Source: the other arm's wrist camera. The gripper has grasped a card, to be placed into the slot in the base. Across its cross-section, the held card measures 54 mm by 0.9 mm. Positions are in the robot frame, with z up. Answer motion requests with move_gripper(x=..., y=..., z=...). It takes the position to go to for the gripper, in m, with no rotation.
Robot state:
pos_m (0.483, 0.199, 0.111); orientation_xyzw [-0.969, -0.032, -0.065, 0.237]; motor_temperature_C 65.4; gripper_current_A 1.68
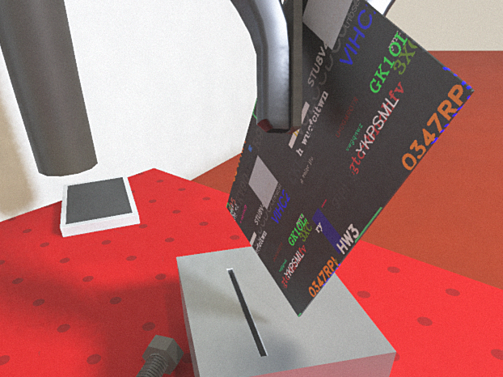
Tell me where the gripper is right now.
(0.483, 0.199, 0.111)
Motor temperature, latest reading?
65.4 C
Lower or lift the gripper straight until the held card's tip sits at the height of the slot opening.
move_gripper(x=0.483, y=0.199, z=0.092)
